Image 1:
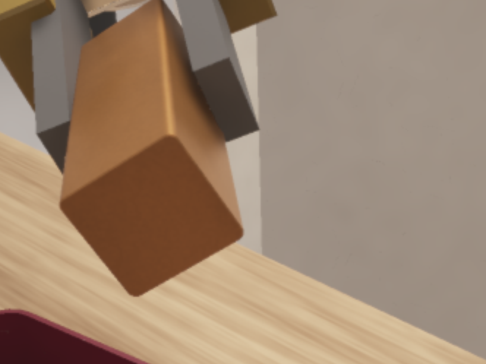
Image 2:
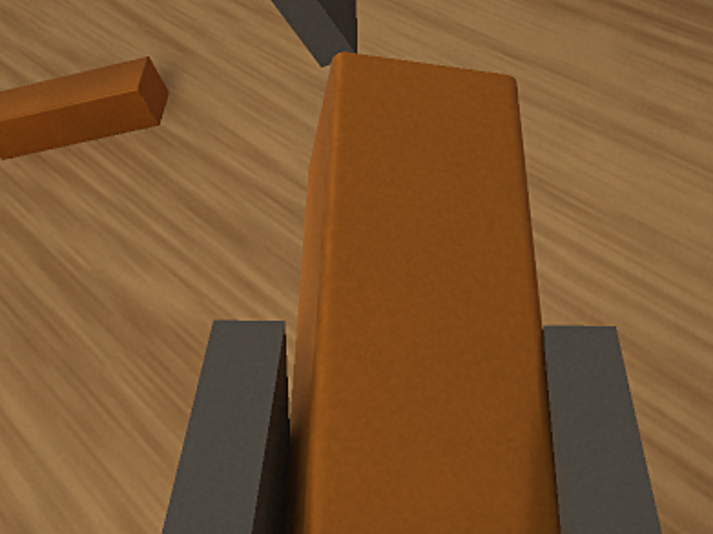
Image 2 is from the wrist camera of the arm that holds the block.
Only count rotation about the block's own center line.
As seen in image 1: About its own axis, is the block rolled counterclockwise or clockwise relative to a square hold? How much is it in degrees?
11.0° counterclockwise
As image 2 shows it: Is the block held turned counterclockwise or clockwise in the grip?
Clockwise
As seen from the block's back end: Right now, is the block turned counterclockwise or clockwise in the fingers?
Clockwise
